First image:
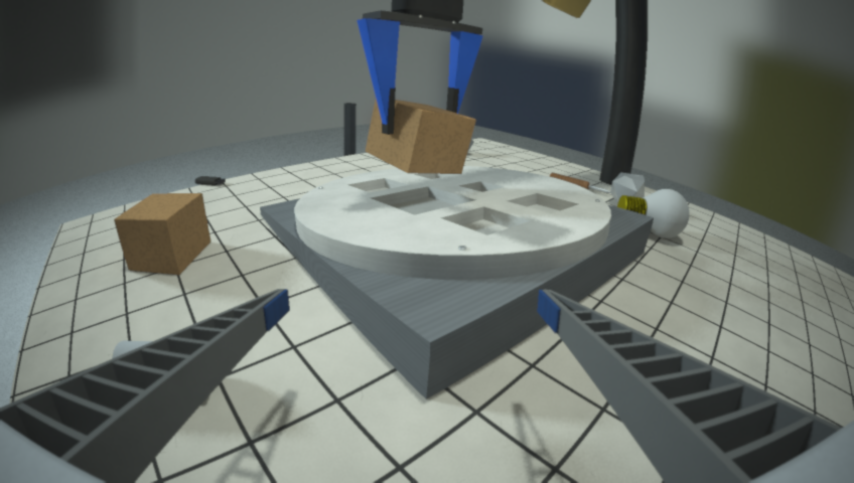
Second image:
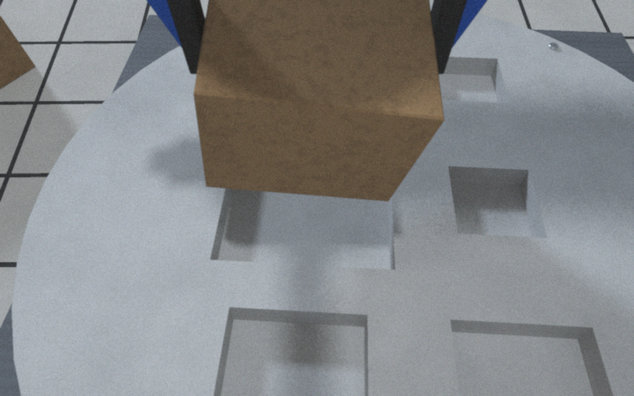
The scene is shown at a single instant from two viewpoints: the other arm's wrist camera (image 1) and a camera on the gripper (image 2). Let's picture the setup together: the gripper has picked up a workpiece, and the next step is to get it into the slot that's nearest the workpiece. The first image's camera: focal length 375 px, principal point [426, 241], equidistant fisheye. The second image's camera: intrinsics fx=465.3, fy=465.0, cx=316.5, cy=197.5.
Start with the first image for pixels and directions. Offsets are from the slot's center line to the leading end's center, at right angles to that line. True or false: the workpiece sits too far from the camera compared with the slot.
True

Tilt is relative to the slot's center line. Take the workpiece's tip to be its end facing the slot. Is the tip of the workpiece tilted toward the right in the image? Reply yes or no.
no

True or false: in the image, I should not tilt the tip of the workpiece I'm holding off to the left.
True

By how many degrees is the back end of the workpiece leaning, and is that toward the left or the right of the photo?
13.5°, toward the right.

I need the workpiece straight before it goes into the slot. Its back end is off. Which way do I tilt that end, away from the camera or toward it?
Away from the camera.

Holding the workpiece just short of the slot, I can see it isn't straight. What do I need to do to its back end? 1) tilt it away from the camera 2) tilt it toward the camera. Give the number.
1

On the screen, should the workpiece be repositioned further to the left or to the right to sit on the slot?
It should be repositioned further to the right.

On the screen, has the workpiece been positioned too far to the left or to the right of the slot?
It has been positioned too far to the left.
